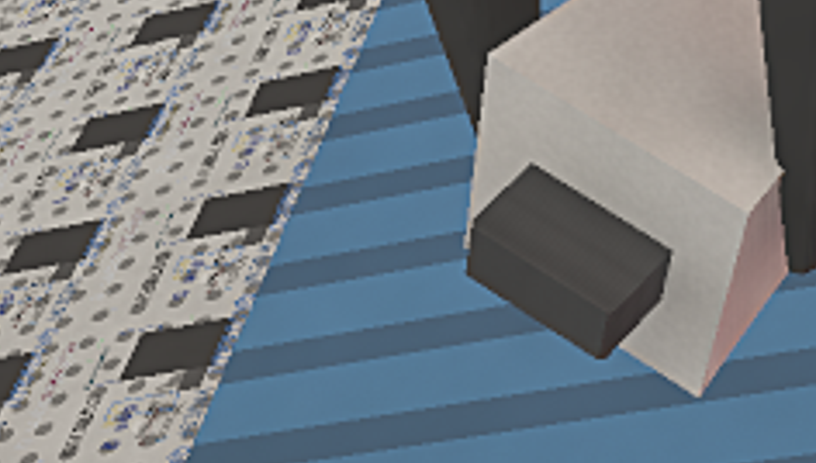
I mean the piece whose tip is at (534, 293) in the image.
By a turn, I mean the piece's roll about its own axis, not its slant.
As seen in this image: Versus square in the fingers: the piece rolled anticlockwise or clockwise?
Clockwise
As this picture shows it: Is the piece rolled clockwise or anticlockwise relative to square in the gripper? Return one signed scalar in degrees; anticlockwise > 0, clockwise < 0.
-27
